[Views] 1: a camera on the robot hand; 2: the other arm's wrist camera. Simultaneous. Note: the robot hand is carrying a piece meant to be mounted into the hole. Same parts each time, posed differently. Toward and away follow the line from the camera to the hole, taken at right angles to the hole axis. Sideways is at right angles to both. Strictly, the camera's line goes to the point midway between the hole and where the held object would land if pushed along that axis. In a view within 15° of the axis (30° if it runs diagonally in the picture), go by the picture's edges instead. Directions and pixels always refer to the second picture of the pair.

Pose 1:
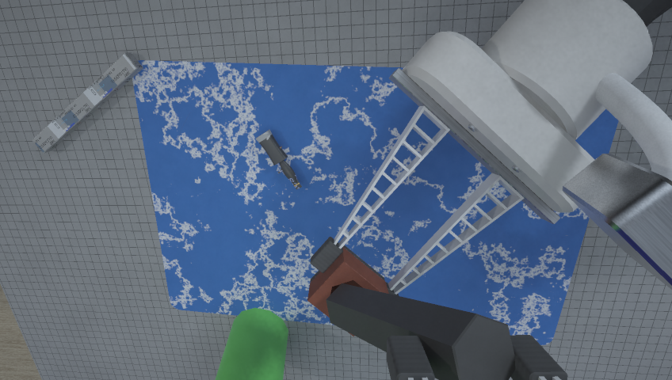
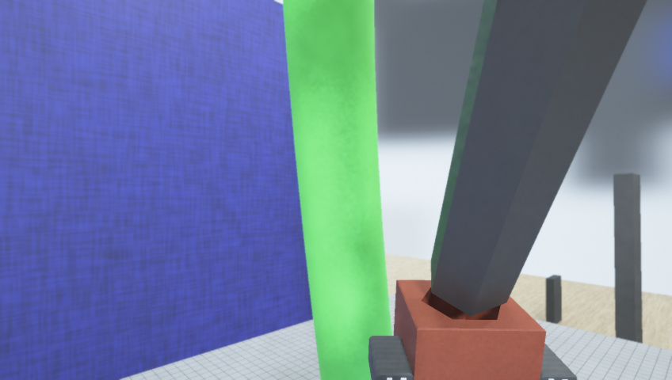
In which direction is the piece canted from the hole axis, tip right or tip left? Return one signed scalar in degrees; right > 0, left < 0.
-7

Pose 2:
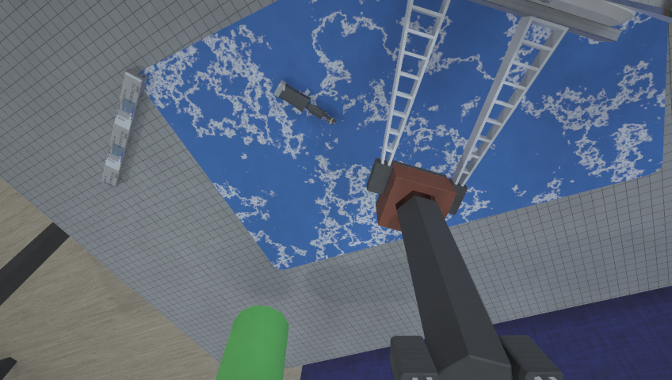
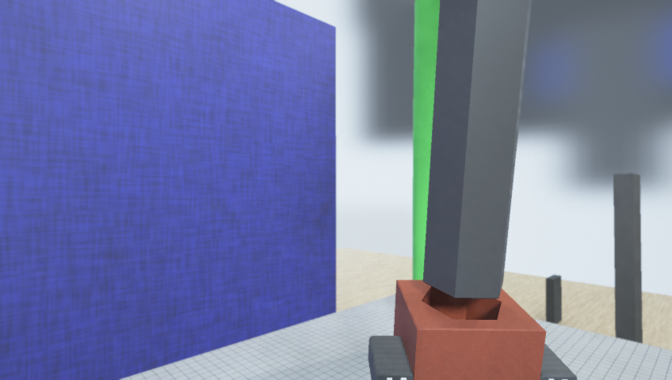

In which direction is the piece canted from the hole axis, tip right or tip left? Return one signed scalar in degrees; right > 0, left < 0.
0

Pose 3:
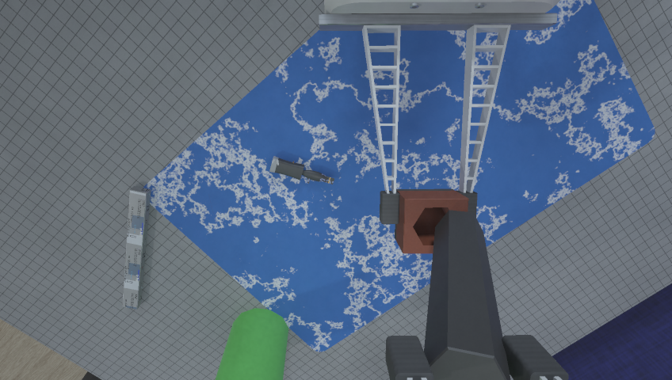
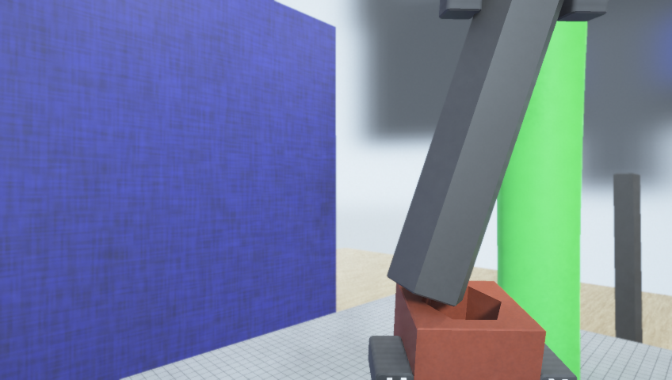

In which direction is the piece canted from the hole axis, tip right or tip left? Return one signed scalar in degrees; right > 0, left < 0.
-14
